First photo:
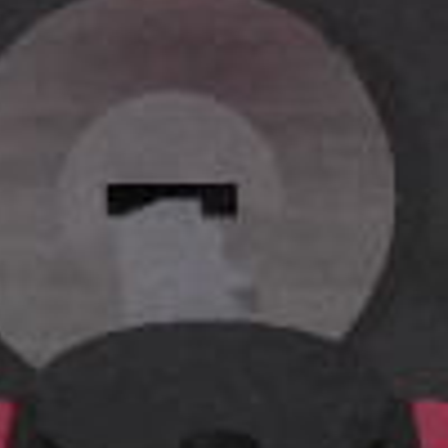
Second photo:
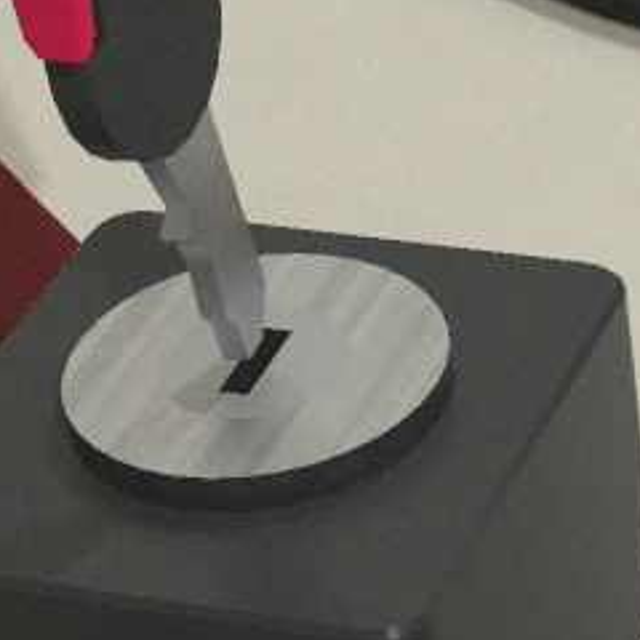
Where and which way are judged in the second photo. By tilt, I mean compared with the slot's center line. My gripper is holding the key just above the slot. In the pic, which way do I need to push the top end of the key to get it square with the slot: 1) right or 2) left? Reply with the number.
1
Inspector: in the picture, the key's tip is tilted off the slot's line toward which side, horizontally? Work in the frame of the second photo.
Right
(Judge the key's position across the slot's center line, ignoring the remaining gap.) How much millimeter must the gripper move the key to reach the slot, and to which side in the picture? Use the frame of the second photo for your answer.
0.8 mm to the right
